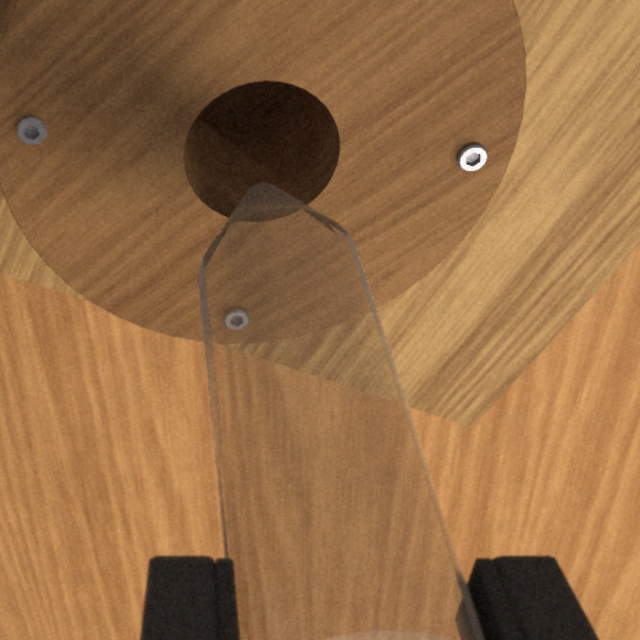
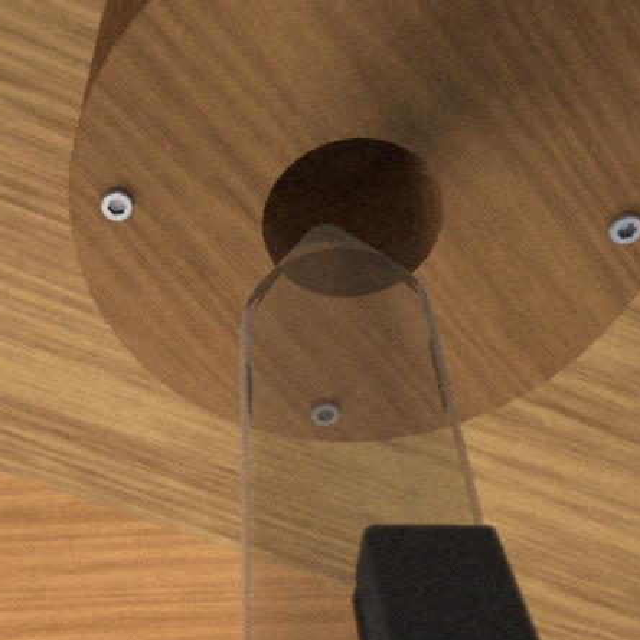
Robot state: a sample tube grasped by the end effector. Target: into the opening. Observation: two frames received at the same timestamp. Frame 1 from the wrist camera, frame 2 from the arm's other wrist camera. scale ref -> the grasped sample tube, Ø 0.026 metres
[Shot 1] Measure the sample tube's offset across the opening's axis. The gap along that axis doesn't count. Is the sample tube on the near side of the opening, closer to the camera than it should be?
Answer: No
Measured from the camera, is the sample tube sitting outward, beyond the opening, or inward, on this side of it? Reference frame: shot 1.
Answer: Outward
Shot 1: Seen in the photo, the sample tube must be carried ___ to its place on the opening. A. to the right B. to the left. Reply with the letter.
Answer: A
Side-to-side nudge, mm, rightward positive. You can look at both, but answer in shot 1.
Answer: 1 mm
